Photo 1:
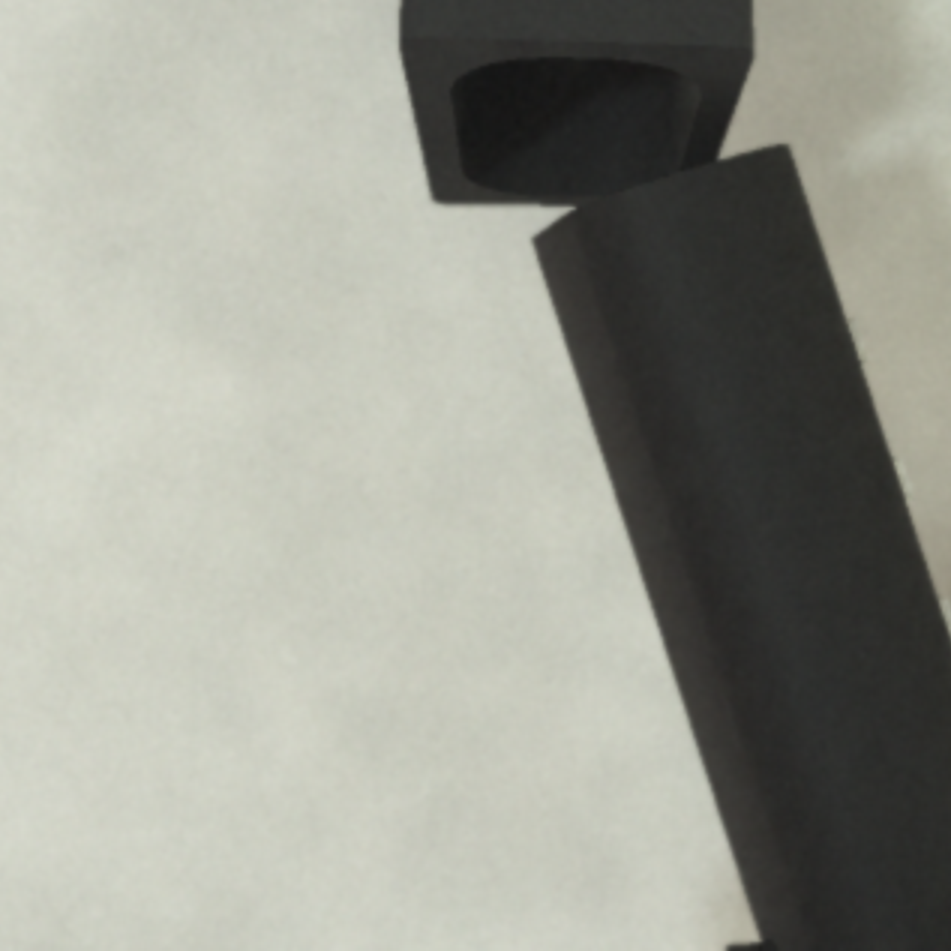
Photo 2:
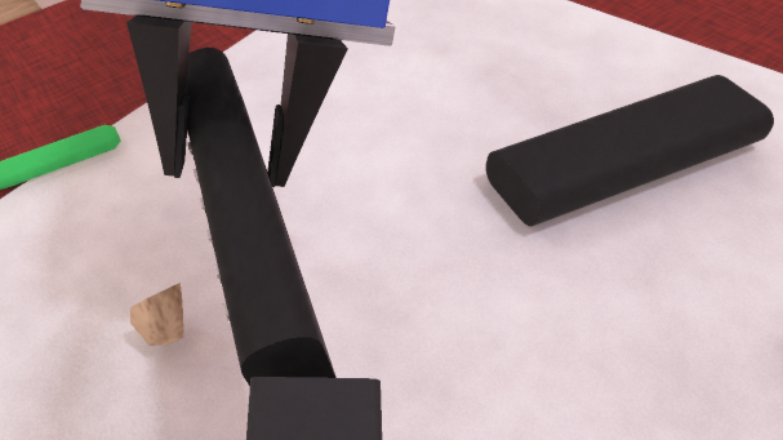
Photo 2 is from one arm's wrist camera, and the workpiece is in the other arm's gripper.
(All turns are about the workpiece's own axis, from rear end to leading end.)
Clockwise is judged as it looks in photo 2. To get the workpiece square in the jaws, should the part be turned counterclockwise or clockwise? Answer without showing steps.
Clockwise

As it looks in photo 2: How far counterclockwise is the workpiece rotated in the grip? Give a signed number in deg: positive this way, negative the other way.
+21.9

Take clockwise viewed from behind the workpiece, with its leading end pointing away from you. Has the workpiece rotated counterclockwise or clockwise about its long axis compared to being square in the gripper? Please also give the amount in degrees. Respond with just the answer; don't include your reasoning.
Clockwise, 21.9°

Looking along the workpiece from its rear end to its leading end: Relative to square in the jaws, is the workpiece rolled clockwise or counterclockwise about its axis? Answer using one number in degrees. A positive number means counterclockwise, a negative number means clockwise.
-21.9
